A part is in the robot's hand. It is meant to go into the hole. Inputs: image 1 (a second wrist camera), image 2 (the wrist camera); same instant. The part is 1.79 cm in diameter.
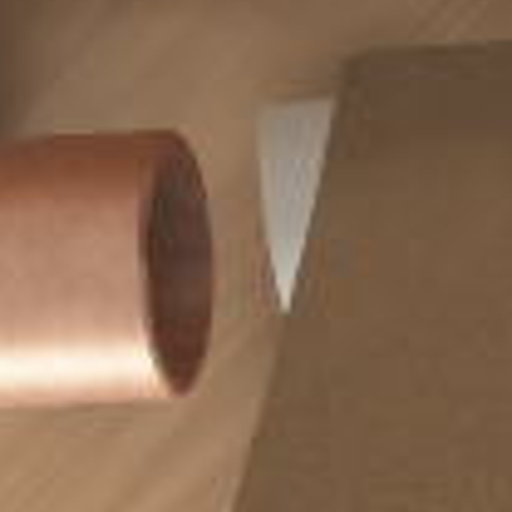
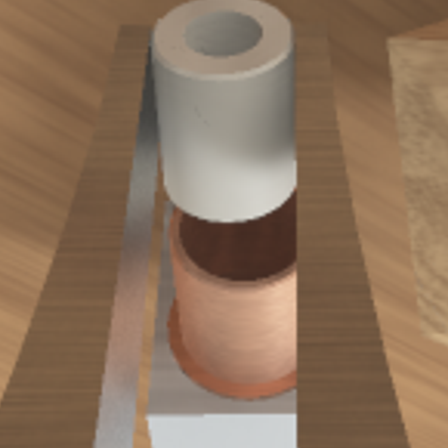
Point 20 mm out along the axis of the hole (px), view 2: [239, 128]
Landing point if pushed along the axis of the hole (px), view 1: [181, 225]
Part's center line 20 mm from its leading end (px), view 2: [224, 55]
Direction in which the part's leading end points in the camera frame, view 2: [0.01, 0.81, 0.58]

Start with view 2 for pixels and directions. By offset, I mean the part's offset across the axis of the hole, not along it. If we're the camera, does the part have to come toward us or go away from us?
toward us
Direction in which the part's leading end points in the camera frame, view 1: [-0.99, 0.15, -0.05]
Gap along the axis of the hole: 8 mm
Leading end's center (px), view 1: [280, 220]
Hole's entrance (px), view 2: [245, 225]
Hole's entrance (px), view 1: [181, 263]
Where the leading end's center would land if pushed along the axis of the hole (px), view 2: [233, 212]

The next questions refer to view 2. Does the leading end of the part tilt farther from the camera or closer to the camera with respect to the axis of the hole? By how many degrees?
Closer, 8 degrees
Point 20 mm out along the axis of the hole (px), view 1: [431, 250]
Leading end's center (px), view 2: [230, 175]
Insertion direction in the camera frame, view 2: [0.00, 0.72, 0.70]
